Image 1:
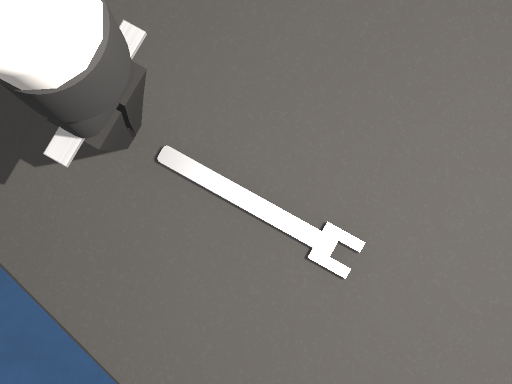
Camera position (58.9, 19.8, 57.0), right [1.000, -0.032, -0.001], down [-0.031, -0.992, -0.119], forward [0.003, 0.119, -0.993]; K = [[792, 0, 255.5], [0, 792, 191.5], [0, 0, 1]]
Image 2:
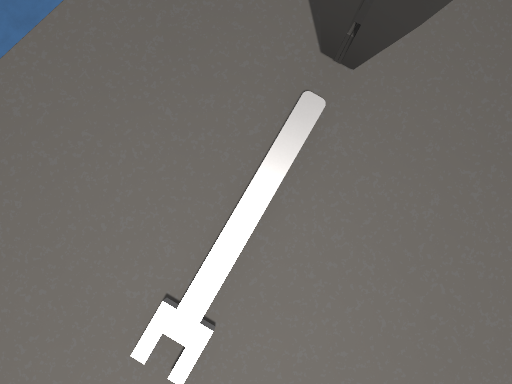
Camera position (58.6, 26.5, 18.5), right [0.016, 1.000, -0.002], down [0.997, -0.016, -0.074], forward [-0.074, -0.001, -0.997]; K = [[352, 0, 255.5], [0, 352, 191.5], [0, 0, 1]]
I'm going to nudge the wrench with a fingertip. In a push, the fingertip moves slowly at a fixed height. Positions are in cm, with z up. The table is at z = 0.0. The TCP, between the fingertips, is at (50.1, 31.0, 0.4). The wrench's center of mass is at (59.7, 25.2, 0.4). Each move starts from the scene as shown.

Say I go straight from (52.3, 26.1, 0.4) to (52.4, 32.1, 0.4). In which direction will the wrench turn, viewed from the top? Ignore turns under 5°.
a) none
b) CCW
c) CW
c

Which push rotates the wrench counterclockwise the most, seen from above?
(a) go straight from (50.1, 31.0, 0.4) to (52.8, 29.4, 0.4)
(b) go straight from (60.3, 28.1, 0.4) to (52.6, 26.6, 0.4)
(b)

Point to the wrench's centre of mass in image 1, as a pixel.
(266, 211)

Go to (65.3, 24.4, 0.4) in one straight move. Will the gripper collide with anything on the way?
Yes.

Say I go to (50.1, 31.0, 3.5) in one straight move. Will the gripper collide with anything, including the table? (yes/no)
no
